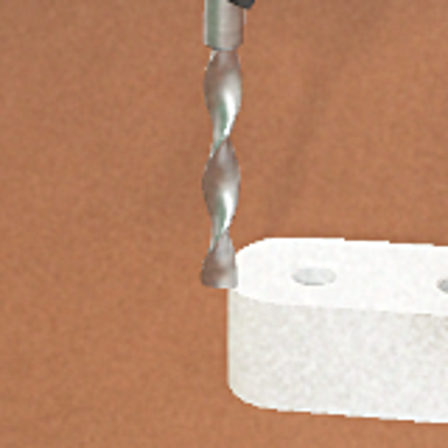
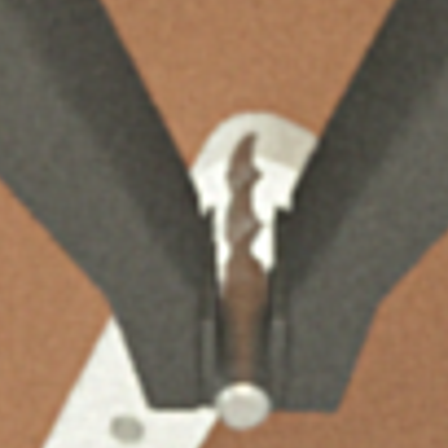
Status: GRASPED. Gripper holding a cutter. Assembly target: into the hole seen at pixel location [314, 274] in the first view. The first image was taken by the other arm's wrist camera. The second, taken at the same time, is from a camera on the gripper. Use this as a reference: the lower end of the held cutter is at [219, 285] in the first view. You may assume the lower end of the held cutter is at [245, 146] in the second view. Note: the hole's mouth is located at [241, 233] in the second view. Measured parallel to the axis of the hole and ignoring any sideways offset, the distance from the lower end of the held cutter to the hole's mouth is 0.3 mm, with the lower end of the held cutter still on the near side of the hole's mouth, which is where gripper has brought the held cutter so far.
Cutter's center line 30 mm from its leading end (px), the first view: [223, 61]
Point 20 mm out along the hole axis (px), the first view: [317, 134]
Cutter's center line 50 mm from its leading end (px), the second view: [242, 362]
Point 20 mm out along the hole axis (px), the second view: [224, 303]
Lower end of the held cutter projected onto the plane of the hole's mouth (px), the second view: [245, 145]
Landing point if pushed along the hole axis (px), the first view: [219, 287]

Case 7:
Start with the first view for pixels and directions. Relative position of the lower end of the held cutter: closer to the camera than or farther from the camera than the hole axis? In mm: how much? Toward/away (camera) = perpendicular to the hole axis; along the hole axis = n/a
Closer, 3.4 mm

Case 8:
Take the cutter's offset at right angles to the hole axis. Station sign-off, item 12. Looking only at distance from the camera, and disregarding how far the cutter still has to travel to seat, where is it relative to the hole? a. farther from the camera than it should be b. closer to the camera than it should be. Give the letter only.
b

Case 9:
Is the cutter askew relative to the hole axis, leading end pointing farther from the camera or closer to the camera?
Closer

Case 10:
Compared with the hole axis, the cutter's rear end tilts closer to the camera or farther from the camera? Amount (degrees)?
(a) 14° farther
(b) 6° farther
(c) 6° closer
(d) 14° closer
b

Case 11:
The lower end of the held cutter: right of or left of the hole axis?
Left

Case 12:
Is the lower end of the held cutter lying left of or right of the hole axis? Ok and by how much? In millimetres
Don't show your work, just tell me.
Left, 12.9 mm

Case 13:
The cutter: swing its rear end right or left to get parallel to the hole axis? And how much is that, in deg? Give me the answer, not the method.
Left, 2°

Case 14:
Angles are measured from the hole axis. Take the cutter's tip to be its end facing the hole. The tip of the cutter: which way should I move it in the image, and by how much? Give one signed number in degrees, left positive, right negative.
-2°
